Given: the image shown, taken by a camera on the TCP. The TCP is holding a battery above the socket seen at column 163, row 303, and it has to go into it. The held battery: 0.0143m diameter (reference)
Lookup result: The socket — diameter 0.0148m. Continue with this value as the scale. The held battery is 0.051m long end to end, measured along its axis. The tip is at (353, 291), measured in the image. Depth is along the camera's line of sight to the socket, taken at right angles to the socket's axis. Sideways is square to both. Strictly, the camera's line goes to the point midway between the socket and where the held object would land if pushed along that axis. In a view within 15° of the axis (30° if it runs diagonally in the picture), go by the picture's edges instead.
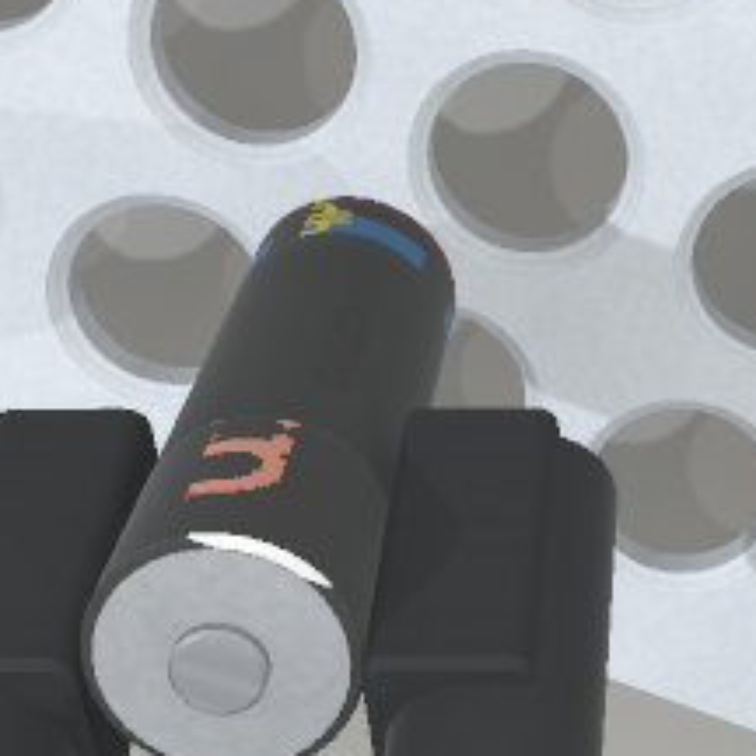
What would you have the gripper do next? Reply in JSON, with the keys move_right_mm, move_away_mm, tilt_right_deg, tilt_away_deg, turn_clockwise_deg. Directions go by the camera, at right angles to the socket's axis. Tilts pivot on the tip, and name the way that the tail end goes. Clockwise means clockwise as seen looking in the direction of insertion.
{"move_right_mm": -11.7, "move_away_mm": 12.7, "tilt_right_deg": -1, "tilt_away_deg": 1, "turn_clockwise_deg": 0}
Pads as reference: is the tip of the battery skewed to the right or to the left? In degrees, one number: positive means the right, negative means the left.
-1
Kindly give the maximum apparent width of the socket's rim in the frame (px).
203
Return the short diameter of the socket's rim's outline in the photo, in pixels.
174
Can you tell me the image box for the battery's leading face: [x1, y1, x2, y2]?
[251, 194, 456, 383]
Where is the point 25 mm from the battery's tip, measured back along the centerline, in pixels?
(298, 446)
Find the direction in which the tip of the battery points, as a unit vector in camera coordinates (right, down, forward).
[-0.03, -0.44, 0.90]
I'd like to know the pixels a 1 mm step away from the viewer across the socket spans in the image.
11.9
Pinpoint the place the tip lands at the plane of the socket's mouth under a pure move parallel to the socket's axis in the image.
(376, 234)
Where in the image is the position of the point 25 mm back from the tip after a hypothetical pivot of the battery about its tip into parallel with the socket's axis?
(290, 450)
